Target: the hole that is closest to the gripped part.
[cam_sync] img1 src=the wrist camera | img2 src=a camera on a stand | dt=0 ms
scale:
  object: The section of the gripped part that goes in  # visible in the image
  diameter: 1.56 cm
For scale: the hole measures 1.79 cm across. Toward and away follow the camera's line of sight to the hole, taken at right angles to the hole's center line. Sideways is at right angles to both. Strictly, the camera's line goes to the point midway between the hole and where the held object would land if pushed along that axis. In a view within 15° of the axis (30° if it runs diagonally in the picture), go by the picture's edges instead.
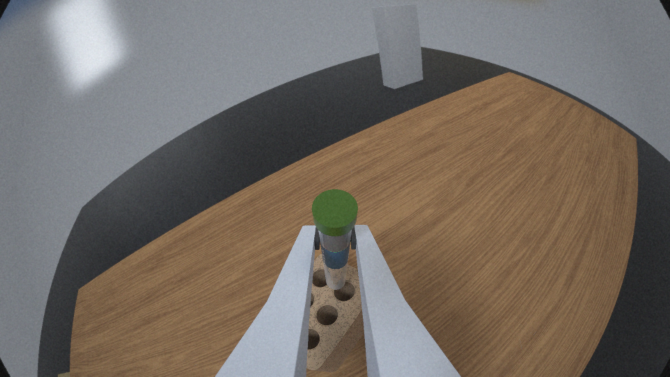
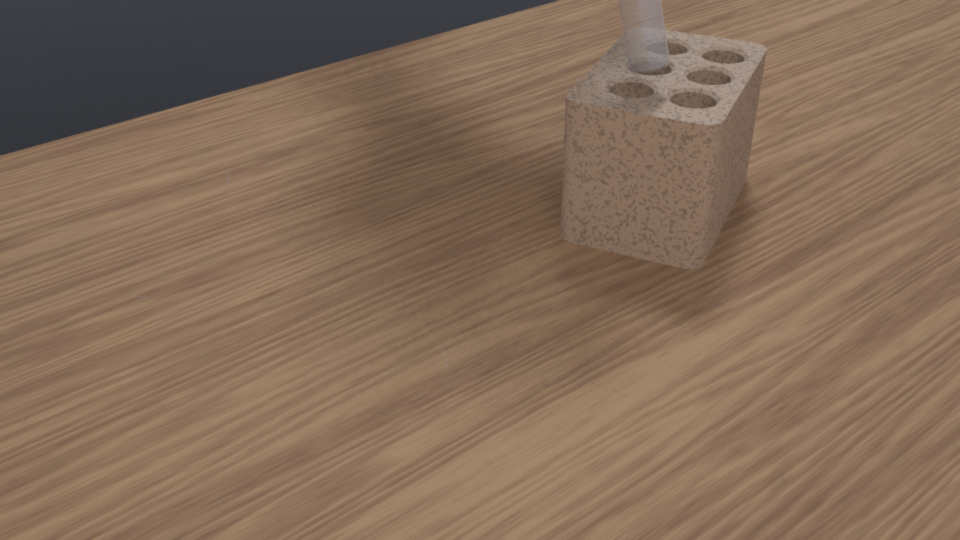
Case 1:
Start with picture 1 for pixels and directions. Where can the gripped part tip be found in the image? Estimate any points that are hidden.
(335, 280)
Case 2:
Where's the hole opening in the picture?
(343, 290)
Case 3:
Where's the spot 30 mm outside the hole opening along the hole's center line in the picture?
(336, 276)
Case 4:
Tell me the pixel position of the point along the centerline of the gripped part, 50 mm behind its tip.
(335, 259)
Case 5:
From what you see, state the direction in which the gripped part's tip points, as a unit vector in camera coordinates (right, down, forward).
[0.01, 0.62, 0.78]
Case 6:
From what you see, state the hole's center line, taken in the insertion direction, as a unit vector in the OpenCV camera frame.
[0.21, 0.71, 0.67]
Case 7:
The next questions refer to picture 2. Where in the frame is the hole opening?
(631, 87)
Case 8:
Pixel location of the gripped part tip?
(649, 66)
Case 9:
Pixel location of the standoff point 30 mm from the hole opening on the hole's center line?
(638, 13)
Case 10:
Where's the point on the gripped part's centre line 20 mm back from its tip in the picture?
(642, 16)
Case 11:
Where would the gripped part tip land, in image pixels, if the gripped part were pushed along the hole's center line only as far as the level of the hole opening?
(647, 91)
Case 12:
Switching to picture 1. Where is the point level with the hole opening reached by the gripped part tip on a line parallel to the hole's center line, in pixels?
(338, 285)
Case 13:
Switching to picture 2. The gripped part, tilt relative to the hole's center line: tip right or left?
right
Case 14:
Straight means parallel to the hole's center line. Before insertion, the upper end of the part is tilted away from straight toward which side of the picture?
Left
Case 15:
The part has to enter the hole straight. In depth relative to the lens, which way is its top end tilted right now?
Away from the lens
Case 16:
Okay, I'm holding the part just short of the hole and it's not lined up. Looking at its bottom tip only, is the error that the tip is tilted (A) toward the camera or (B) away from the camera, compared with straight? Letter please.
A
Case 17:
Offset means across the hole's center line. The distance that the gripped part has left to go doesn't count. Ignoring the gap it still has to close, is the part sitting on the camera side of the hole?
Yes
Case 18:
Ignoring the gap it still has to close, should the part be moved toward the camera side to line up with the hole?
No
